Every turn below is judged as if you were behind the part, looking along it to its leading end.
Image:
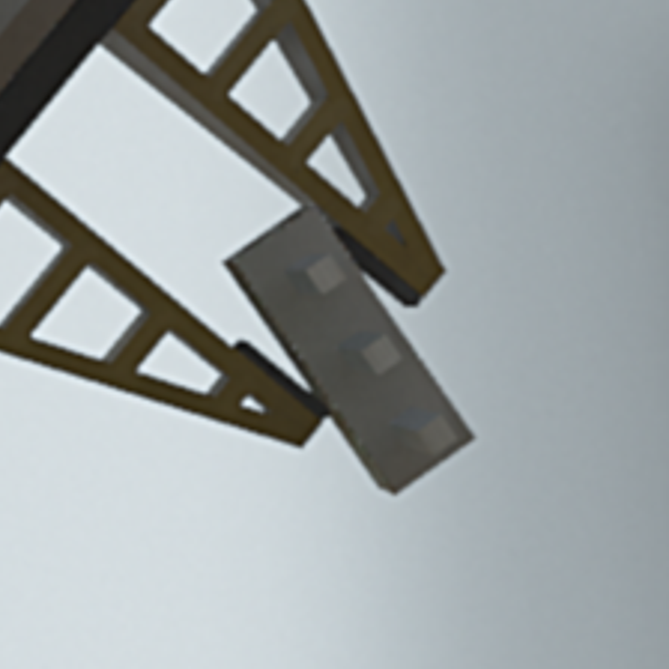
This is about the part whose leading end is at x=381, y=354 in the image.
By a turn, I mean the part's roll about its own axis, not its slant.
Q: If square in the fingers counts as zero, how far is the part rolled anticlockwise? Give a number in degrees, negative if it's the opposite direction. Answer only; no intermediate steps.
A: 16
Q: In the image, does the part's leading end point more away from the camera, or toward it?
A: toward
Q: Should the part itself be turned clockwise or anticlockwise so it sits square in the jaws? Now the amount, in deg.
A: 16° clockwise
